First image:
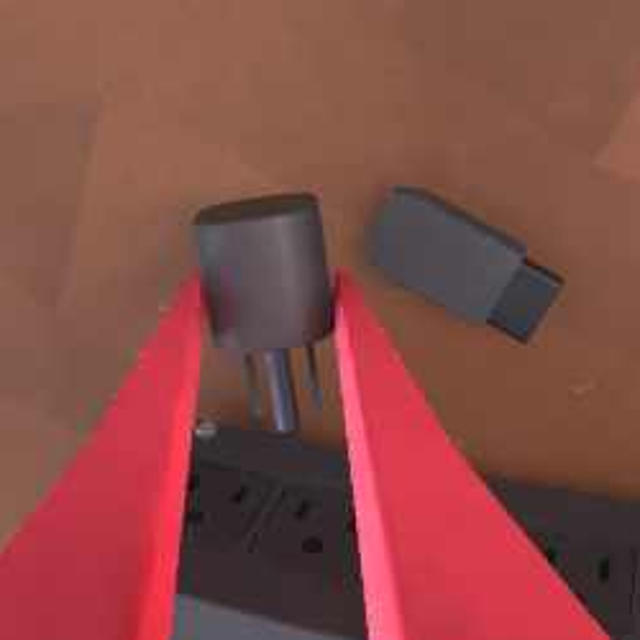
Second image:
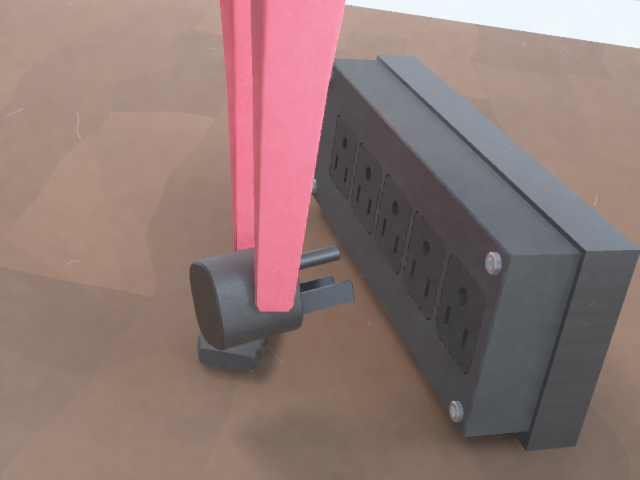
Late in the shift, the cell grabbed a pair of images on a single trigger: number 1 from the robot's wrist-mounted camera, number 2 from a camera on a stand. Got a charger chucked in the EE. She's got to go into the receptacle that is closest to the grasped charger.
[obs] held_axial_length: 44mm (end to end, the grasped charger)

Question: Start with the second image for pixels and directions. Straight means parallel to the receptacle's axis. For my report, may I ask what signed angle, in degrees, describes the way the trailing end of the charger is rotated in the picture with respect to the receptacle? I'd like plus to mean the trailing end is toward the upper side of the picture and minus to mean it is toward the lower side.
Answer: -11.5°
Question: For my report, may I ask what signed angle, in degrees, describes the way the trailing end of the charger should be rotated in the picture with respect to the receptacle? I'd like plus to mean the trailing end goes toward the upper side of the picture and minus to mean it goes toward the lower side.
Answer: +11.5°
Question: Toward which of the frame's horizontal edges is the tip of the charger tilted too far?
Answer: Toward the top edge
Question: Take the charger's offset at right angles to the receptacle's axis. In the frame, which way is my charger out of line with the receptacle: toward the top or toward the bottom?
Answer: bottom
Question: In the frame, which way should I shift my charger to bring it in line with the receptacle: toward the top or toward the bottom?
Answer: top
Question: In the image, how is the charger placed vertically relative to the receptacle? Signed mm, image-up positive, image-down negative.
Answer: -1.1 mm
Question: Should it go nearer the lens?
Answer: No
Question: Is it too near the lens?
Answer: Yes
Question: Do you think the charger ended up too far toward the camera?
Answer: Yes
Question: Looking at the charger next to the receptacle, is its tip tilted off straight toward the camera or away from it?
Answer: Its tip is tilted off away from the camera.
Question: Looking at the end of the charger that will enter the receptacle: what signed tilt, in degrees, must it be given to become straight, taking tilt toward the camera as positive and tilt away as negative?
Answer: 5.6°
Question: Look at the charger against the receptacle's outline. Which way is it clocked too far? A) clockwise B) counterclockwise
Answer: B
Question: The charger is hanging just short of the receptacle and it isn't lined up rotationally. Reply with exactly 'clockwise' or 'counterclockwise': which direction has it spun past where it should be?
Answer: counterclockwise
